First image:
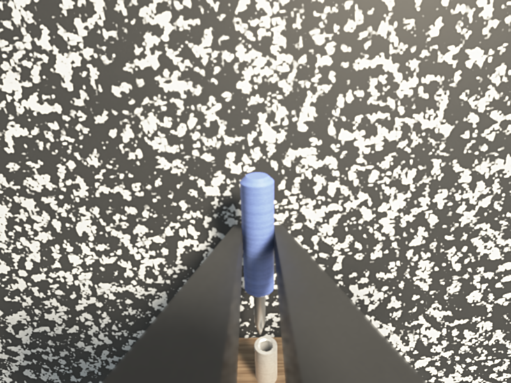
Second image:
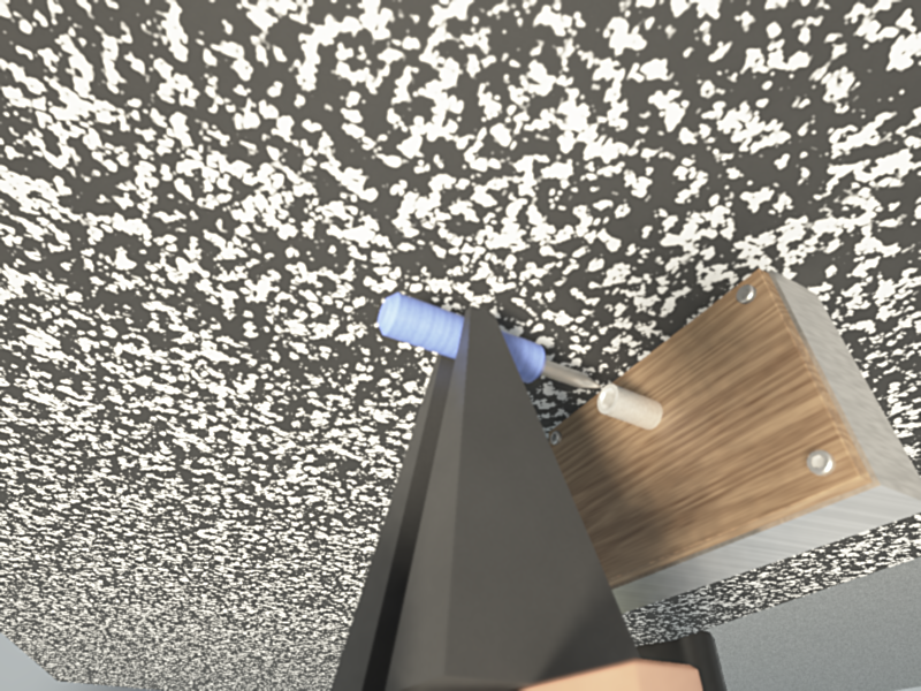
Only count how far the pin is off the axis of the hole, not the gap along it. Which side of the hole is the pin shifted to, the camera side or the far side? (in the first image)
The far side, 5 mm.

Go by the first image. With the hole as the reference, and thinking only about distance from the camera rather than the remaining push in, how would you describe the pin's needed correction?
Closer to the camera

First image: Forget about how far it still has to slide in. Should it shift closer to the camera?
Yes

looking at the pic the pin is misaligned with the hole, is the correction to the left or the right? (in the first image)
to the right

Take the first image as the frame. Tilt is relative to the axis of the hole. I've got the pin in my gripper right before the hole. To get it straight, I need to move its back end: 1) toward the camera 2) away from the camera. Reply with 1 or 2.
2

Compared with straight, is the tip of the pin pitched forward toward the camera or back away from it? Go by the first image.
The tip is pitched back away from the camera.
